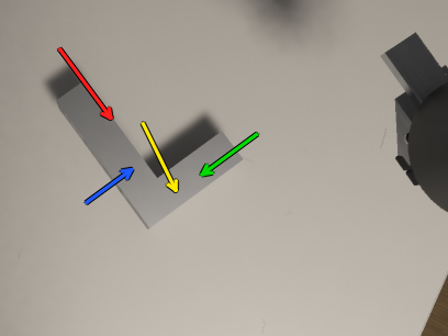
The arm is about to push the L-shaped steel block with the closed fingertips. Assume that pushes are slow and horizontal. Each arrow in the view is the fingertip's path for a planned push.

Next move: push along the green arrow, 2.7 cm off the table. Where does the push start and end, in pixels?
From (256, 134) to (202, 174)

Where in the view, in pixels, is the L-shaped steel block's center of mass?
(144, 161)

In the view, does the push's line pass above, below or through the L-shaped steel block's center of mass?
Below it

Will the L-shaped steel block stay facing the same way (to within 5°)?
No.
